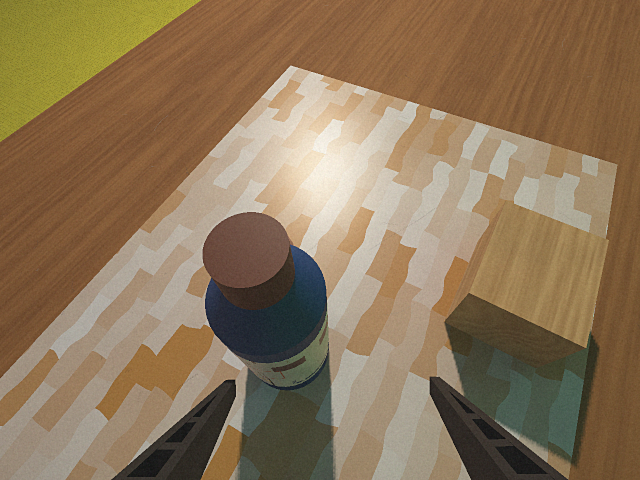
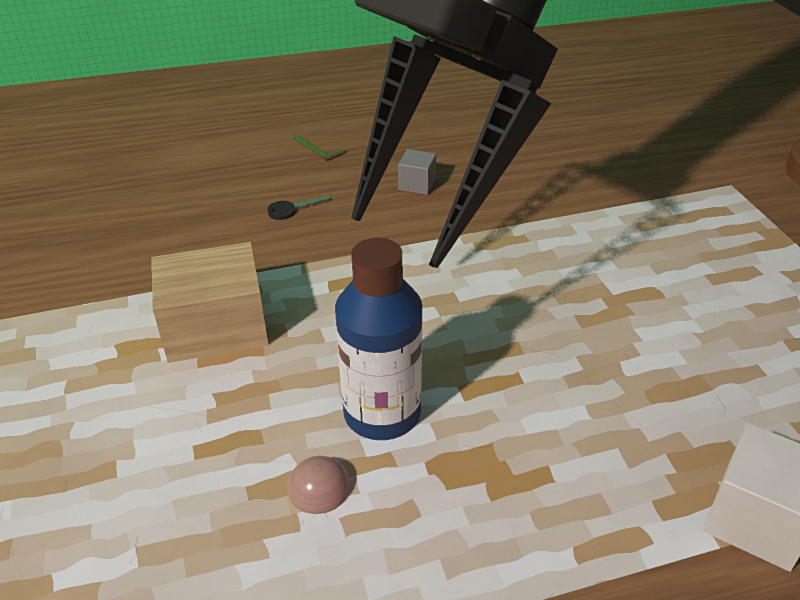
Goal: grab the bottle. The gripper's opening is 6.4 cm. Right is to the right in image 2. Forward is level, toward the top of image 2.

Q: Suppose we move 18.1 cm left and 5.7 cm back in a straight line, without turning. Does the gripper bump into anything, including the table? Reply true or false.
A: true
